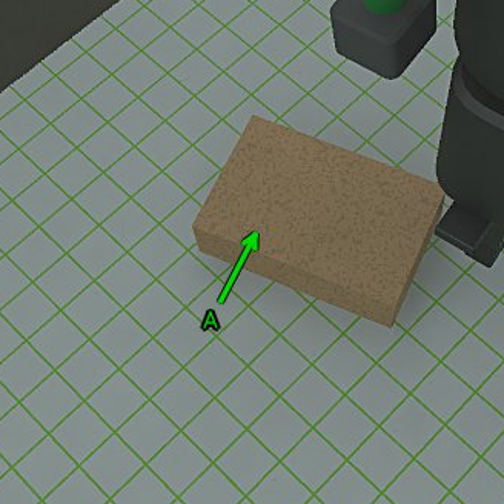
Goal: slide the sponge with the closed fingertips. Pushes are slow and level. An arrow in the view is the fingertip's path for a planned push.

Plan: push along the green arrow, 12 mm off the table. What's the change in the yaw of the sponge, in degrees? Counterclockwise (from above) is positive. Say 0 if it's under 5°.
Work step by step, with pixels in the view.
The push goes from (220, 301) to (254, 234).
In the view, it goes mostly up.
The center of mass is at (320, 219).
The push's line passes left of the center of mass.
Pushing up, left of the center of mass, turns it clockwise.
Answer: -17
